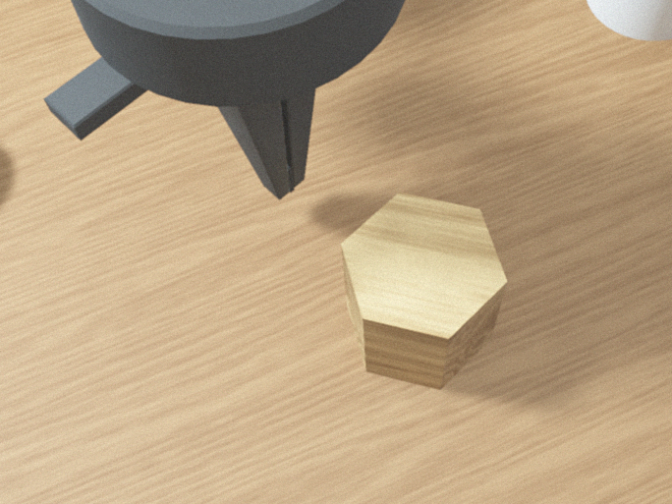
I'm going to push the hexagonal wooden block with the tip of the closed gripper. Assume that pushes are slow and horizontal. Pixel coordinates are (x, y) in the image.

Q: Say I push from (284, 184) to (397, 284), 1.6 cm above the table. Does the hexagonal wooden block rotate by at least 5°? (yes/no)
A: no
